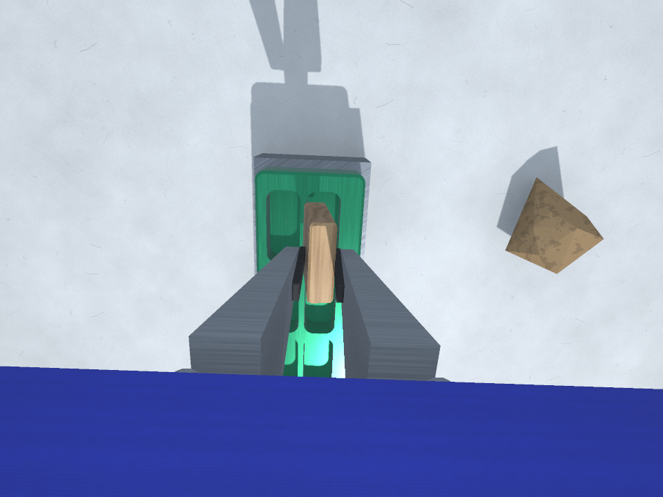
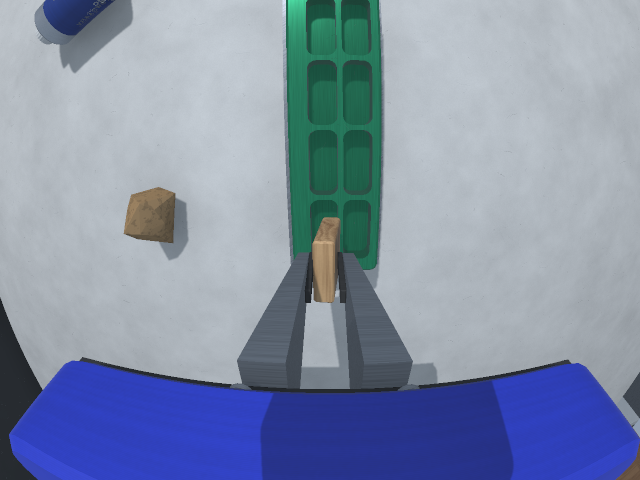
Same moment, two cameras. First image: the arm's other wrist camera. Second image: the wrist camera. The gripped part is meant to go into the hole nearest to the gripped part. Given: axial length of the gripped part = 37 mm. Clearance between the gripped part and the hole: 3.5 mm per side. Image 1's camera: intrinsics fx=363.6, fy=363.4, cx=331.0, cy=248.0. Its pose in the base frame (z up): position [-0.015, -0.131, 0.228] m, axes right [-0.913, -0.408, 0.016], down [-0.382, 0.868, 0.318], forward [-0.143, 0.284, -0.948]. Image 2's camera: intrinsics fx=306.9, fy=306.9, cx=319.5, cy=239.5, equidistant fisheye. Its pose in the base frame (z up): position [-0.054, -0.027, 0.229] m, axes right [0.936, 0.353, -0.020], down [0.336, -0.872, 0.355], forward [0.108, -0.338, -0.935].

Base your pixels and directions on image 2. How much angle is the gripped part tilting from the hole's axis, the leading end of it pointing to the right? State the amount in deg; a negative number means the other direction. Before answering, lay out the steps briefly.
Leading end at (331, 243)
30 mm back along its center line: (325, 267)
If it were straight, that would be at (332, 267)
The difference has a component of 6.8 px to the left
At about 2.13 px/mm, that's 6.8 / 2.13 = 3.2 mm
Its tail end leans asin(3.2 / 30) = 6° that way, so its leading end points to the right
Answer: 6

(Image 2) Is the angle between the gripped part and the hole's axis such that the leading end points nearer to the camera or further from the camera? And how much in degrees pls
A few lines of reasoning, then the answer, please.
If it were straight, the gripped part would be seen about 21° from end-on
It's seen about 22° from end-on
Its tail end leans 22 - 21 = 1° further from the camera, so its leading end points nearer to the camera
Answer: nearer, 1°

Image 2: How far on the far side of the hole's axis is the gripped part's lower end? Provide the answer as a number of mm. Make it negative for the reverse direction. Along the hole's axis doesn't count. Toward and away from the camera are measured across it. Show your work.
Image 2: leading end at (331, 243), hole at (324, 230)
Image 1: leading end at (313, 235), hole at (322, 229)
Let g be the gap along the axis, d the offset away from image 2's camera, and s the offset to the right in image 2
s ≈ 4.0 mm
In image 2 it looks 7.4 mm out along the axis: 0.33 g + 0.95 d - 0.03 s = 7.4
In image 1 it looks 3.0 mm out along the axis: 0.27 g - 0.96 d - 0.01 s = 3.0
Solving: g = 17.6 mm, d = 1.8 mm
Answer: 1.8
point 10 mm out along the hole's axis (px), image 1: (322, 235)
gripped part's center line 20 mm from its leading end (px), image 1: (317, 249)
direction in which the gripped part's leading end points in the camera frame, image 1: [-0.12, -0.32, 0.94]
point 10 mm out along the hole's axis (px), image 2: (324, 235)
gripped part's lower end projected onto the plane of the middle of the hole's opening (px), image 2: (330, 233)
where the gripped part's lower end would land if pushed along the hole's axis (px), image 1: (314, 225)
